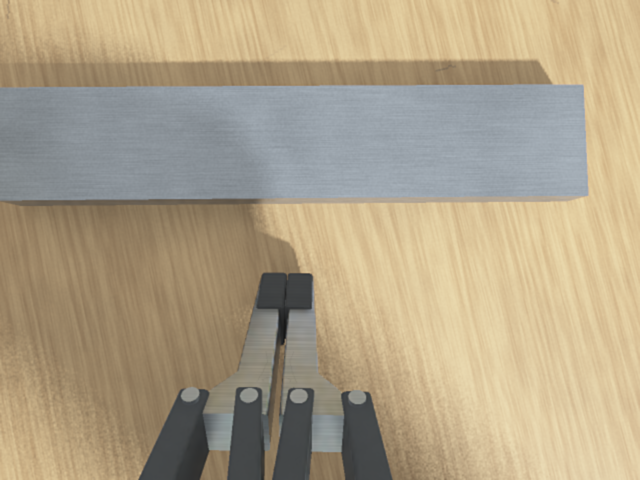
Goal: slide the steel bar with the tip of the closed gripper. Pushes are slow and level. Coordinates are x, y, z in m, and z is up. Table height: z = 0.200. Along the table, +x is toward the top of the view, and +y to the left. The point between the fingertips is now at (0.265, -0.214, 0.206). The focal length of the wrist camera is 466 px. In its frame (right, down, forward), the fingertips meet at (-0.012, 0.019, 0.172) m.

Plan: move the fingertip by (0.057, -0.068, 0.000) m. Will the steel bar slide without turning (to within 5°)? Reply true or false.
false

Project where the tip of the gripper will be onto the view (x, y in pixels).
(467, 141)
